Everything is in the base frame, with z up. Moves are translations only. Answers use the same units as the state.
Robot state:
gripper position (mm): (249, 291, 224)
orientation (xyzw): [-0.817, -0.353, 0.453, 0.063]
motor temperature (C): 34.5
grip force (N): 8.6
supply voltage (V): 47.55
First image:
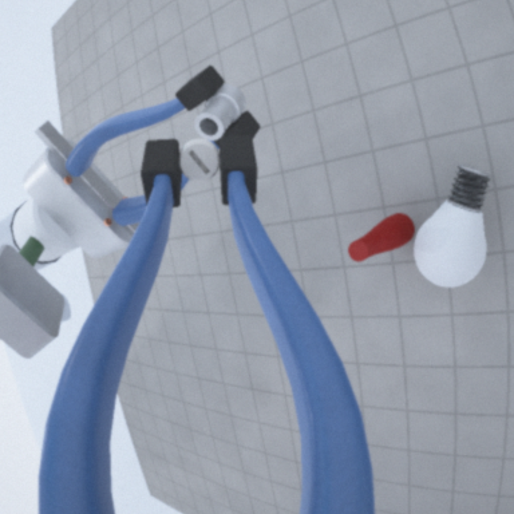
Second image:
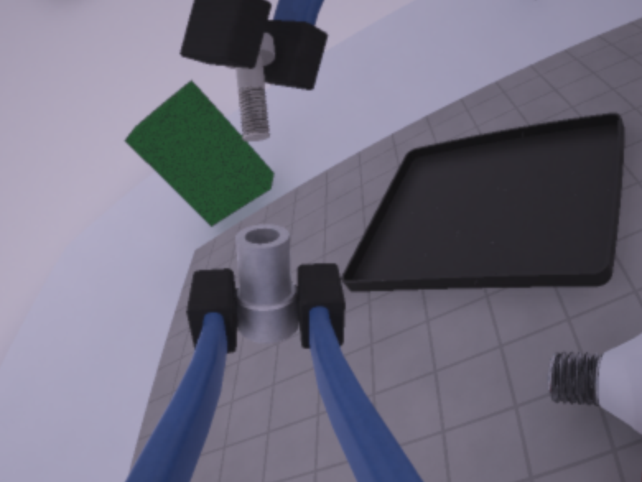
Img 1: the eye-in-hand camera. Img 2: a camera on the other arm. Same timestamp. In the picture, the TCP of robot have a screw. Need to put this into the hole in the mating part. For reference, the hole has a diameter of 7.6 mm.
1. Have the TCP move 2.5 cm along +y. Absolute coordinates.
(249, 316, 224)

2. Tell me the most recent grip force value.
8.6 N
